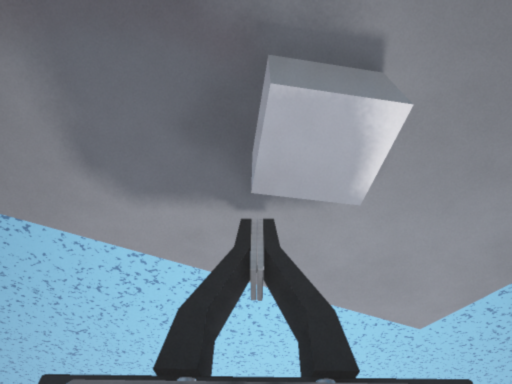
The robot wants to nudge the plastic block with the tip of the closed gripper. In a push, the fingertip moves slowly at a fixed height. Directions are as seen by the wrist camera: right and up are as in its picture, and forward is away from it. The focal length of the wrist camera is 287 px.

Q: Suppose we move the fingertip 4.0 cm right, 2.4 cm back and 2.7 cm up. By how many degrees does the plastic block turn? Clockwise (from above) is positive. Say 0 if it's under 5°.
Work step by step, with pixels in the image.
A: The push goes from (257, 235) to (362, 174).
In the image, it goes mostly right.
The center of mass is at (316, 133). Projected to the push's height, it's at (319, 144).
The push's line passes below the center of mass.
Pushing right, below the center of mass, turns it counterclockwise.
Answer: -30

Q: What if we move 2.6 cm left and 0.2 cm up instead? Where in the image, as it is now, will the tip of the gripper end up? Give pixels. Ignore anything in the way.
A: (202, 232)

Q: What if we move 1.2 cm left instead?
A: (232, 235)

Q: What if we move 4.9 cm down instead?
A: (257, 342)
